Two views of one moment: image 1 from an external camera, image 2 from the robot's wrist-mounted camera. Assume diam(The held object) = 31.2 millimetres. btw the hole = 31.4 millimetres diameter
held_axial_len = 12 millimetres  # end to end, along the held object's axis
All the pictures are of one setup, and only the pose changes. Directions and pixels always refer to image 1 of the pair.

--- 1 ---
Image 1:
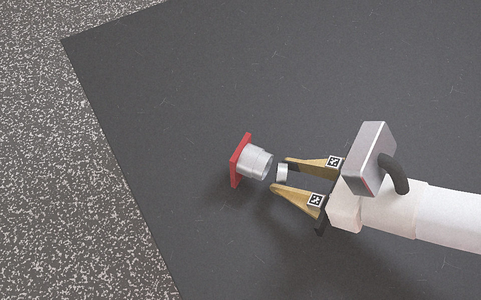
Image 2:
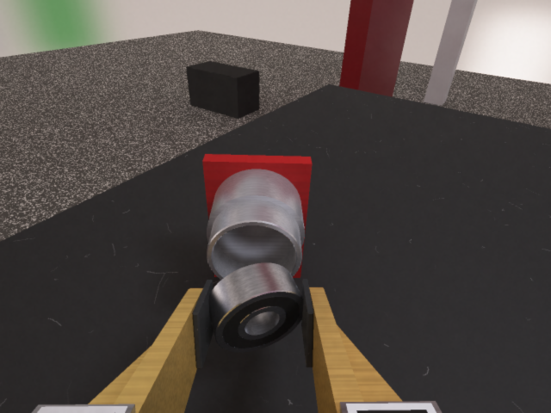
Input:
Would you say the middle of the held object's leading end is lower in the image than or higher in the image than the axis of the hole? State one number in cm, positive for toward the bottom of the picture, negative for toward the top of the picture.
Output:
0.29
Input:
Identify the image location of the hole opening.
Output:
[267, 168]
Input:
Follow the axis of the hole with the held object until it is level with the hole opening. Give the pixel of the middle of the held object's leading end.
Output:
[267, 170]
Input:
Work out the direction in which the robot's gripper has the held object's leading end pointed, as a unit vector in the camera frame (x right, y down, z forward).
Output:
[-0.99, -0.13, 0.03]

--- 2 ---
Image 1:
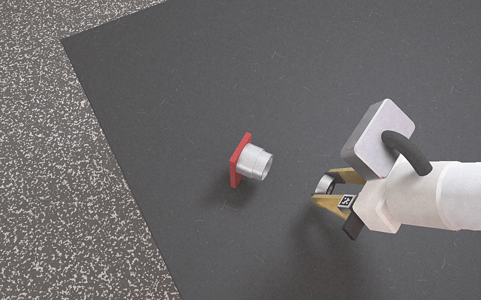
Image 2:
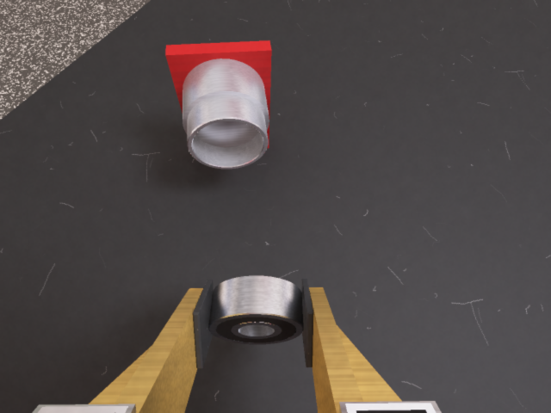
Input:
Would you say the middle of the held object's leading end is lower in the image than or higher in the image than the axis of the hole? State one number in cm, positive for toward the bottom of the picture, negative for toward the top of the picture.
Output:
-0.54
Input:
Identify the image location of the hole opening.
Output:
[267, 168]
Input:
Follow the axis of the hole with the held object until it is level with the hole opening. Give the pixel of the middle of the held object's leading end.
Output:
[269, 164]
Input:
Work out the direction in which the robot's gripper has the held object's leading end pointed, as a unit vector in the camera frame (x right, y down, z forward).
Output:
[-0.81, -0.39, 0.44]

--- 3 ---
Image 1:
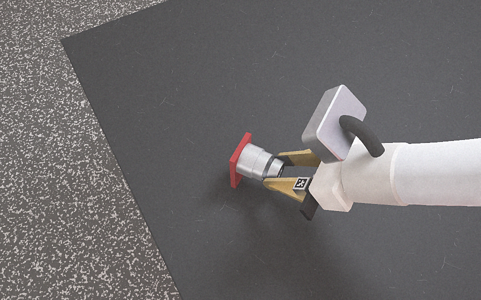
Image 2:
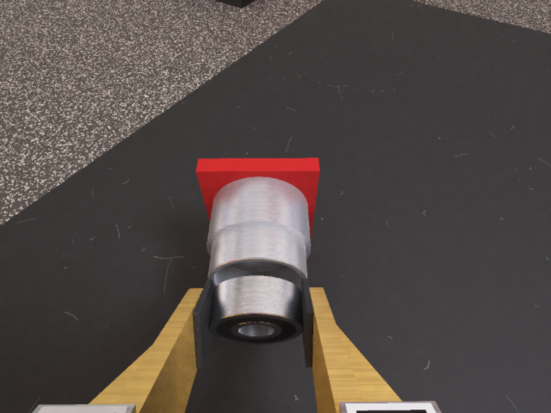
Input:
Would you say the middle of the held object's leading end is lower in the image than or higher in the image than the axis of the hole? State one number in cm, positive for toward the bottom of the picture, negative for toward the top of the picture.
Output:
0.00
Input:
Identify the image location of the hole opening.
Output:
[267, 168]
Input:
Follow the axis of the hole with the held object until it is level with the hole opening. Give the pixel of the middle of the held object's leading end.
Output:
[267, 168]
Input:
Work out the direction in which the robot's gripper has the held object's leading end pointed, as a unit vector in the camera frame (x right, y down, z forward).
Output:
[-0.89, -0.38, 0.25]

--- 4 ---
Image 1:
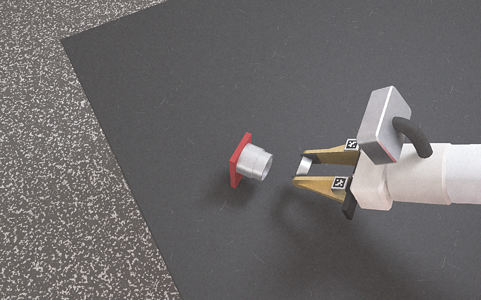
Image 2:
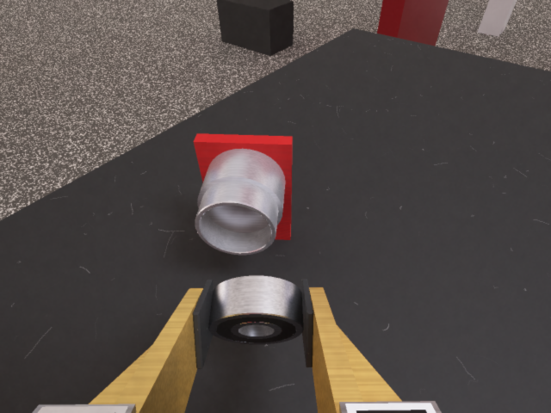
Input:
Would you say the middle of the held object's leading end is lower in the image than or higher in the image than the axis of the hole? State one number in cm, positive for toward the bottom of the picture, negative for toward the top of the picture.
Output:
-1.53
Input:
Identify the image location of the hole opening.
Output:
[267, 168]
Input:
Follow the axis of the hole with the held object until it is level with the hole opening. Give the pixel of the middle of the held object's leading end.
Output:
[272, 156]
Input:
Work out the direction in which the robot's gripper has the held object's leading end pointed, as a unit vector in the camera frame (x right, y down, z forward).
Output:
[-0.92, -0.38, 0.11]

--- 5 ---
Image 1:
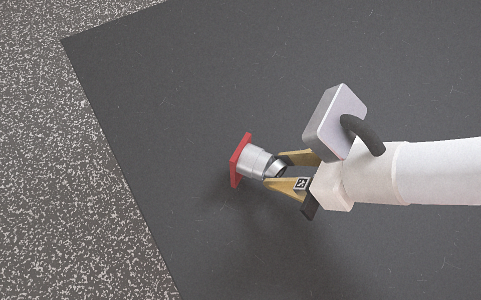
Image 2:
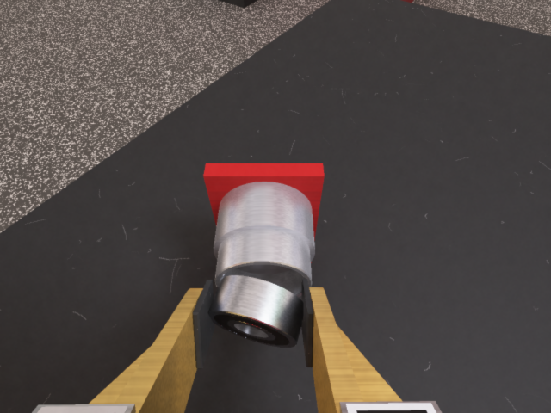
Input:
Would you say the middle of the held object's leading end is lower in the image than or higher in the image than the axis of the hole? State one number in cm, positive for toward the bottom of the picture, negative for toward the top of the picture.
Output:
-0.16
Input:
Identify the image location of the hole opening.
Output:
[267, 168]
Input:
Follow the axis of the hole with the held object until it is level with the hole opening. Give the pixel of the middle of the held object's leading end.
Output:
[267, 166]
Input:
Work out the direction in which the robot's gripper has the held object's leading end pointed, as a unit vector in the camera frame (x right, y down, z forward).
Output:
[-0.73, -0.61, 0.31]
